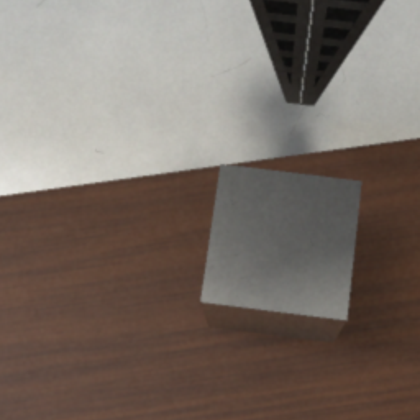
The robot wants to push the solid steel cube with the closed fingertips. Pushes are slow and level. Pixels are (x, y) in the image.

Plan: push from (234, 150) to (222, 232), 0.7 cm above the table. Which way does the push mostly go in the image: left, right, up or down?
down

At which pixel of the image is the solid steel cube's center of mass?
(280, 258)

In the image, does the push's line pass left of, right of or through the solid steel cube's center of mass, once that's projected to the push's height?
Left of it

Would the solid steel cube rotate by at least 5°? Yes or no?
Yes
